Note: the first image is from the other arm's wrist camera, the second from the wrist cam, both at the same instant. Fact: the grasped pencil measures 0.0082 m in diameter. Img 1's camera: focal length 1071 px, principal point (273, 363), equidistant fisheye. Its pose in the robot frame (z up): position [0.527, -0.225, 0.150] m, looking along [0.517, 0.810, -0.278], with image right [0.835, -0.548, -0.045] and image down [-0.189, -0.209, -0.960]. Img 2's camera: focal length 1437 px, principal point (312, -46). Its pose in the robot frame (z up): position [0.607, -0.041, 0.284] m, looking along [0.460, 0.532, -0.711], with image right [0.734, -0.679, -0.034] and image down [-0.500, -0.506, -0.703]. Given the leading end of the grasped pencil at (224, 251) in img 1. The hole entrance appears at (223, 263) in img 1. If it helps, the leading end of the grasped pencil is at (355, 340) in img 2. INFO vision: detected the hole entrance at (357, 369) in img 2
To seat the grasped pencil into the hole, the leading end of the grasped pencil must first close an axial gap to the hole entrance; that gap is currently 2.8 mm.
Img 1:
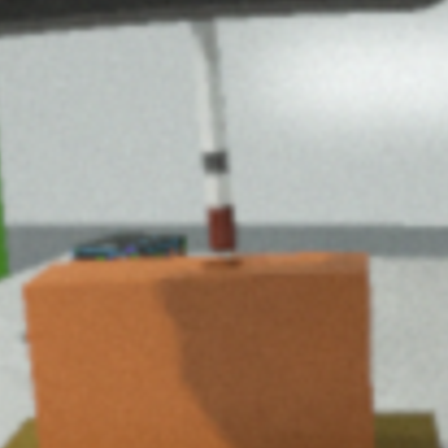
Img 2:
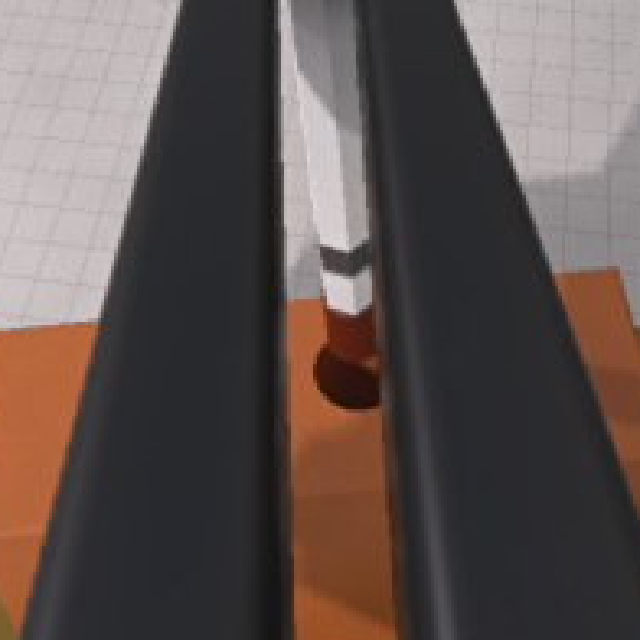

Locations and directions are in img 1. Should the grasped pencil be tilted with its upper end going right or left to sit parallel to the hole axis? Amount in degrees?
right, 2°

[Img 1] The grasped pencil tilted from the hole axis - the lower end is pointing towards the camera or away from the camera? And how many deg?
towards, 1°

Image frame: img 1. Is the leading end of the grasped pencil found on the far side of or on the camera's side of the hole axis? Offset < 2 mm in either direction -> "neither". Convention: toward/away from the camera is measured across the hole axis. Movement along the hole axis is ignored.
far side

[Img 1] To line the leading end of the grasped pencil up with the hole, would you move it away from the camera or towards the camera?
towards
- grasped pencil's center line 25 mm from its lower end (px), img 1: (216, 165)
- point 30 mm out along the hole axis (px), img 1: (217, 158)
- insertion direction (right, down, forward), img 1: [0.04, 0.96, 0.28]
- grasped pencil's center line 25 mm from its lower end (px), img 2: (345, 244)
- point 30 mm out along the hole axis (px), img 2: (355, 255)
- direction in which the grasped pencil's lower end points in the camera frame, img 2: [0.07, 0.70, 0.71]
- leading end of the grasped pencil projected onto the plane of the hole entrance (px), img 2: (356, 350)
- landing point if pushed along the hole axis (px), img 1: (224, 261)
